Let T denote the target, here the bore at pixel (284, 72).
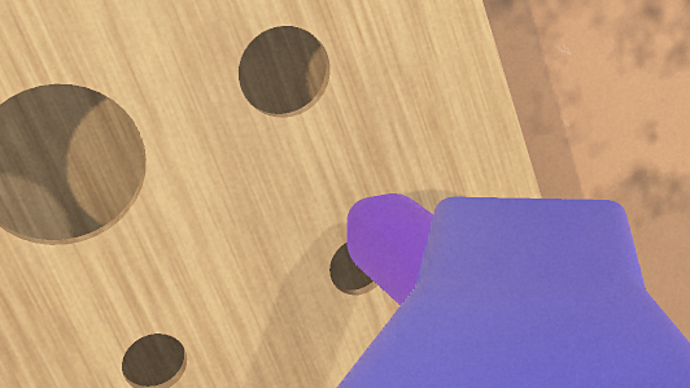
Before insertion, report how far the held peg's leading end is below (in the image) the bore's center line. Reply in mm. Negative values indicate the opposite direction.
21
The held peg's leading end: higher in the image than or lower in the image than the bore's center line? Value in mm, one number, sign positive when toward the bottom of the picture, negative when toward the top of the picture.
21
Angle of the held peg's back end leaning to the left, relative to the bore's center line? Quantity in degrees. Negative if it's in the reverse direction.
-3.6
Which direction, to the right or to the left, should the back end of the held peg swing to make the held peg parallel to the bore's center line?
Left
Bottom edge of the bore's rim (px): (287, 117)
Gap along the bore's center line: 6 mm
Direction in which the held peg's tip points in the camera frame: [-0.47, -0.29, 0.83]
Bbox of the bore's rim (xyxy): [238, 25, 330, 117]
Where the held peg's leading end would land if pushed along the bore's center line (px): (355, 206)
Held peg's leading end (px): (367, 218)
